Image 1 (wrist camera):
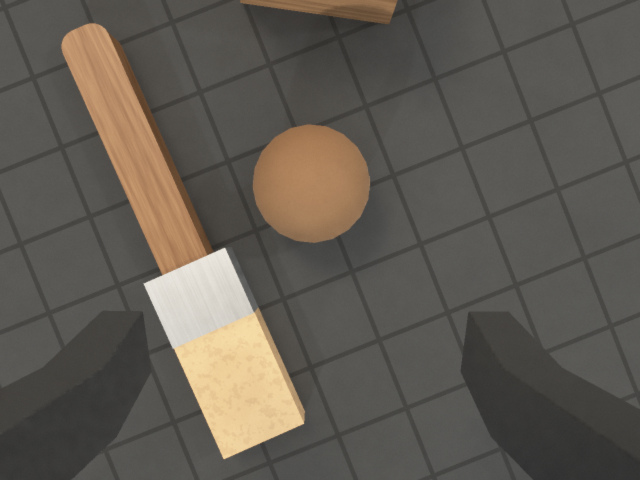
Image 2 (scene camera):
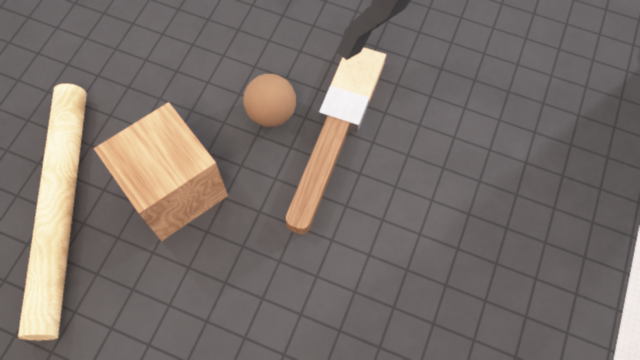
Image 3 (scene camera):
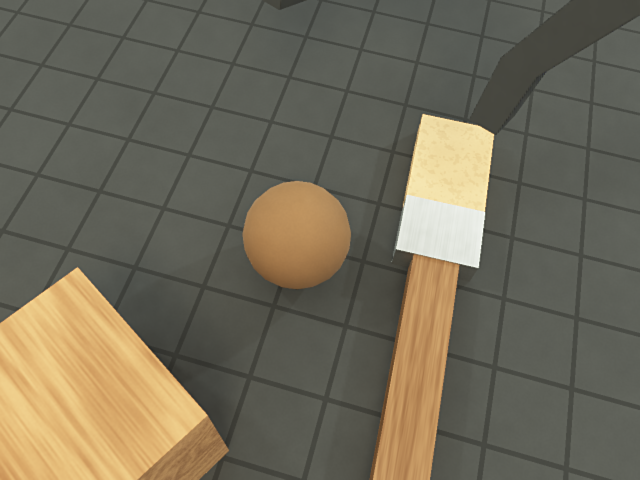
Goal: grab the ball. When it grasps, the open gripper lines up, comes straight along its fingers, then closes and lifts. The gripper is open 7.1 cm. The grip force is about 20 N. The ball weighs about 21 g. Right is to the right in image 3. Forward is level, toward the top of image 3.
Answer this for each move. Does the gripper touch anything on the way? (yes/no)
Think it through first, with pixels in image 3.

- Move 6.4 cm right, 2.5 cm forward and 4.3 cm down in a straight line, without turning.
Path of the gripper's tip: [381, 55] to [521, 95]
Height above the table: 8.0 cm to 3.7 cm
Nothing is in the way.
Answer: no
